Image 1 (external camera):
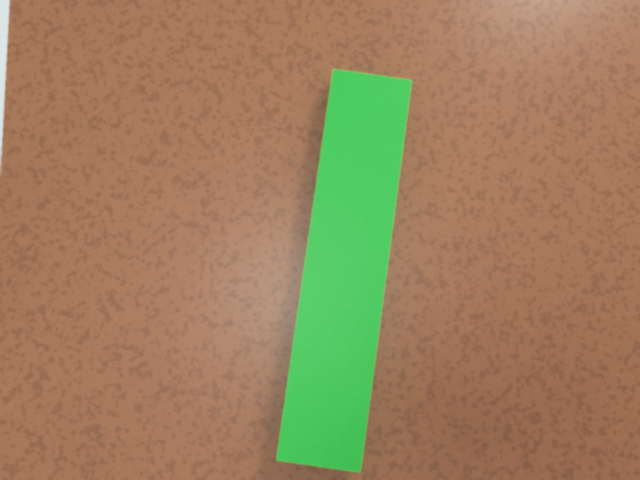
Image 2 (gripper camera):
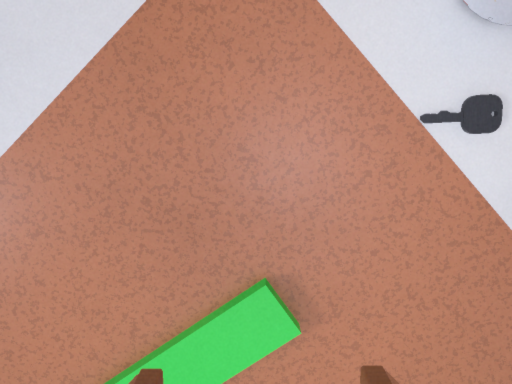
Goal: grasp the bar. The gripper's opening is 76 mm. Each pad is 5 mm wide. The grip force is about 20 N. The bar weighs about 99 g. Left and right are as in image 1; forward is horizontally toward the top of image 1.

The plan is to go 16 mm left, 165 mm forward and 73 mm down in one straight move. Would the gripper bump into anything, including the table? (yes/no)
no
